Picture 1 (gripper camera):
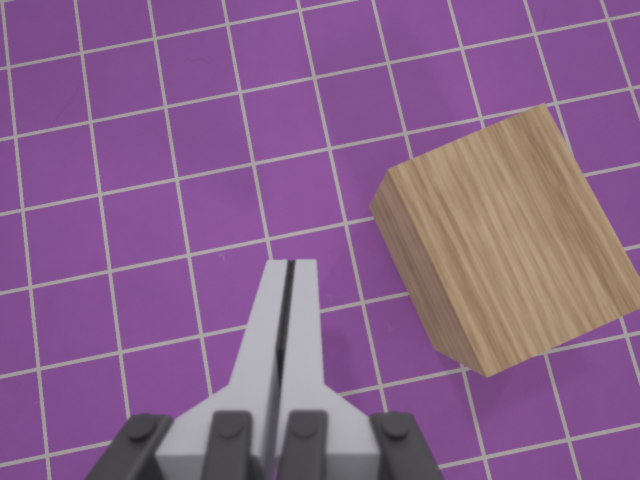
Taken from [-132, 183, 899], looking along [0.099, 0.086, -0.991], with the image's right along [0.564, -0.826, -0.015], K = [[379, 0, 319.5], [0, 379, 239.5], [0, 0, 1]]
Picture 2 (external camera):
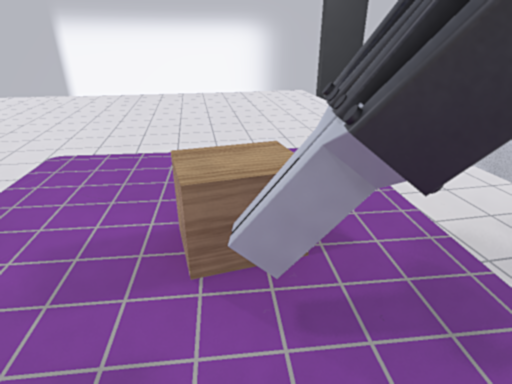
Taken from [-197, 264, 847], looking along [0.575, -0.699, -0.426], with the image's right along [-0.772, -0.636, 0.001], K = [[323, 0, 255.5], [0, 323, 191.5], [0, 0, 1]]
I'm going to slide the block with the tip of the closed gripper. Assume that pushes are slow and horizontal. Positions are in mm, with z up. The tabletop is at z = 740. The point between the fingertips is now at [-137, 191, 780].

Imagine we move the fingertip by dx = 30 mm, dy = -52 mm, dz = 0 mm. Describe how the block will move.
It slides, and turns counterclockwise by about 25° (seen from above).

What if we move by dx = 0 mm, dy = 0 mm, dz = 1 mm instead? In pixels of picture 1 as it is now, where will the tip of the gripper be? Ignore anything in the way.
[293, 287]

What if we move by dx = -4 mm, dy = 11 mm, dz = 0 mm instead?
[258, 279]

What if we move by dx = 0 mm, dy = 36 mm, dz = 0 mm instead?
[202, 224]

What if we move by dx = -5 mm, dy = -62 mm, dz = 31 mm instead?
[504, 469]
